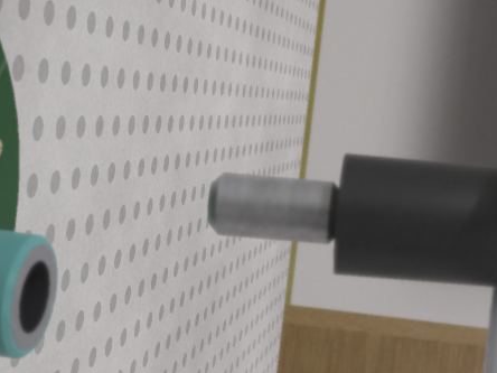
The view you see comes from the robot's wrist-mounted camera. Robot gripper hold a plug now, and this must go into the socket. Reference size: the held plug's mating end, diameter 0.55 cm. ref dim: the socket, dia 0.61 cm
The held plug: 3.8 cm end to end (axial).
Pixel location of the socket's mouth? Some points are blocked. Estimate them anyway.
(34, 296)

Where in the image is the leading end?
(212, 202)

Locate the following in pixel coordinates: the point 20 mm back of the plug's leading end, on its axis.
(442, 222)

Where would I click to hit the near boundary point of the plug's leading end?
(208, 201)

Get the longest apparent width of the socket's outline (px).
74 px

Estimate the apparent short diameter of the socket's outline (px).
28 px

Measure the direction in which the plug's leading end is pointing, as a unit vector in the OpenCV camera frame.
[-0.99, -0.09, -0.11]

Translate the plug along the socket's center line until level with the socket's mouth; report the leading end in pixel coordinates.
(61, 184)

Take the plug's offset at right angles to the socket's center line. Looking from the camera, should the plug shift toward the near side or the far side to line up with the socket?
Near side

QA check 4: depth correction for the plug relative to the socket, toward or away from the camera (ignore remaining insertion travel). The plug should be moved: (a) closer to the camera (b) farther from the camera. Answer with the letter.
a

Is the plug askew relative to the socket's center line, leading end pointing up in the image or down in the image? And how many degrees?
down, 2.4 degrees

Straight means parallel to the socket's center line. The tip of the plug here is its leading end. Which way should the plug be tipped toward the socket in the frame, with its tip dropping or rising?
rising

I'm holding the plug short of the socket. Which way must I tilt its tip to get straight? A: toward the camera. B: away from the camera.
B

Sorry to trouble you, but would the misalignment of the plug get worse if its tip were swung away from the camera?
No
